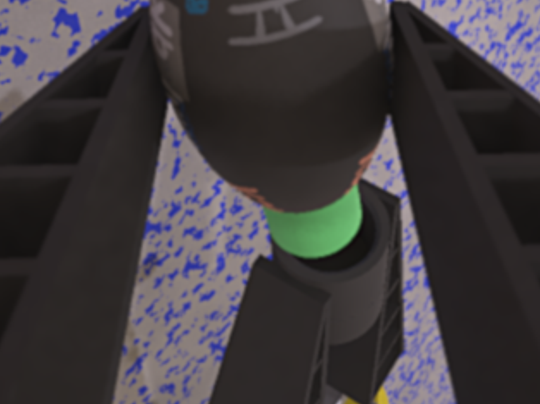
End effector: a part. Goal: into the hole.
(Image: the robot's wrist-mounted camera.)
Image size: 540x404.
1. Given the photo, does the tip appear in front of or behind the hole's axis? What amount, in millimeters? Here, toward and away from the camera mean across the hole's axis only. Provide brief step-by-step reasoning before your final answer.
Tip at (314, 218), hole at (329, 226)
Gap along the axis ≈ 21.0 mm
Pushed straight in, it lands at (315, 272)
Its miss has a component of 45.7 px toward the viewer
Scale that way ≈ 4.53 px/mm
Offset = 45.7 / 4.53 = 10.1 mm
Answer: 10.1 mm in front
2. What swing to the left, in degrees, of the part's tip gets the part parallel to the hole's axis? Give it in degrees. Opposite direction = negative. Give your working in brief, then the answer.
Tip at (314, 218)
50 mm back along its center line: (266, 10)
If it were straight, that would be at (310, 30)
The difference has a component of 45.0 px to the left
At about 7.29 px/mm, that's 45.0 / 7.29 = 6.2 mm
Its tail end leans asin(6.2 / 50) = 7° that way, so its tip points to the right
Answer: 7
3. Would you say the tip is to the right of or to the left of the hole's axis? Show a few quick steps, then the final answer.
Tip at (314, 218), hole at (329, 226)
Gap along the axis ≈ 21.0 mm
Pushed straight in, it lands at (315, 272)
Its miss has a component of 14.0 px to the left
Scale that way ≈ 4.99 px/mm
Offset = 14.0 / 4.99 = 2.8 mm
Answer: Left
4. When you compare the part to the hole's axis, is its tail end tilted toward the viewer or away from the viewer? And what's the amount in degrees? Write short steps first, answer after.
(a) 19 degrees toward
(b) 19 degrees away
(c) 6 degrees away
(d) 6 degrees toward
If it were straight, the part would be seen about 30° from end-on
It's seen about 36° from end-on
Its tail end leans 36 - 30 = 6° away from the viewer, so its tip points toward the viewer
Answer: c
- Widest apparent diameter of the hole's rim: 93 px
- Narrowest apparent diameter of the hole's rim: 82 px
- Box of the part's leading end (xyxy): [271, 182, 358, 256]
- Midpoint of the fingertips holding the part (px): (276, 54)
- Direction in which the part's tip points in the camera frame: [0.15, 0.72, 0.68]
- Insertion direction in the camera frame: [0.03, 0.66, 0.75]
